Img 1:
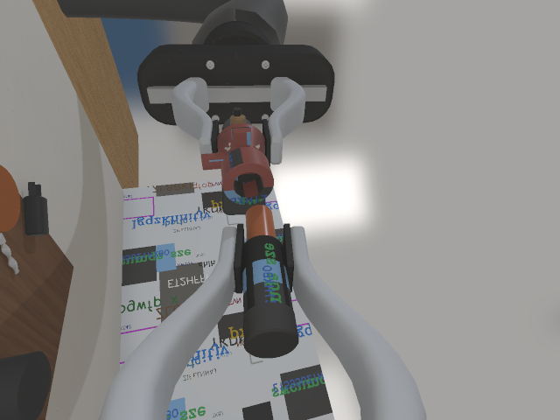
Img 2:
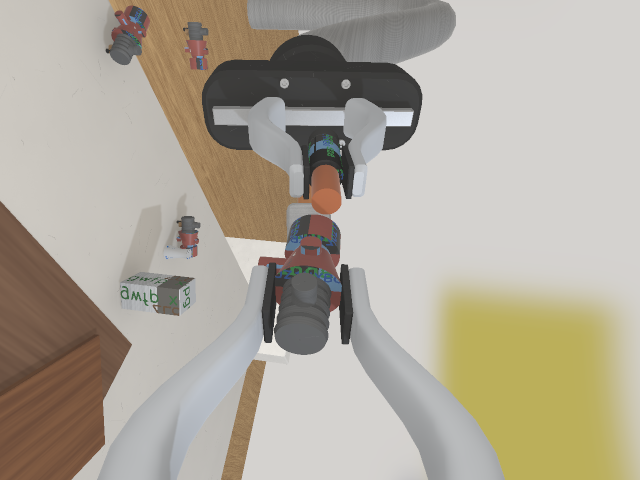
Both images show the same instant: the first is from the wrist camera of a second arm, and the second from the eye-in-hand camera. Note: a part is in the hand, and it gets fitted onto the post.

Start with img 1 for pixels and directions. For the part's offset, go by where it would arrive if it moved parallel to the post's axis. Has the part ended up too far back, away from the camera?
No
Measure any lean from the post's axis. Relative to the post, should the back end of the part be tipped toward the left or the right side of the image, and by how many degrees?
Toward the right side, 5 degrees
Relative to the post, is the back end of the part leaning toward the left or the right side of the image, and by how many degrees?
Toward the left side, 5 degrees
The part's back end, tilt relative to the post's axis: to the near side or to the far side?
Near side
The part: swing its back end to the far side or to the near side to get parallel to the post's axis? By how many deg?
2 degrees to the far side
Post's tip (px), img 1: (259, 215)
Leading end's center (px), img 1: (248, 185)
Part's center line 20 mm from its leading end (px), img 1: (243, 158)
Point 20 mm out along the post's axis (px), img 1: (256, 188)
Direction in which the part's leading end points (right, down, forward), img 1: [0.18, 0.63, -0.75]
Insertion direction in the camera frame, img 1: [0.10, 0.61, -0.78]
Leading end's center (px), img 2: (314, 235)
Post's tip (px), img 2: (326, 201)
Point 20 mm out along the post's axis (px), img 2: (328, 233)
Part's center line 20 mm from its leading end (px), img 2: (310, 270)
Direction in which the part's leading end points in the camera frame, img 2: [0.09, -0.62, 0.78]
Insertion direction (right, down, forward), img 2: [0.01, -0.60, 0.80]
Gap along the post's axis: 1.0 mm
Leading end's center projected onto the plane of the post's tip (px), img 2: (314, 233)
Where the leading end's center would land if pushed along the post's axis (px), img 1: (248, 186)
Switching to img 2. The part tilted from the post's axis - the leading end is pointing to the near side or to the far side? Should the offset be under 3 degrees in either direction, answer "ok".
ok
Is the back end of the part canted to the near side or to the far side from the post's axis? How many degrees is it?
1 degree to the far side
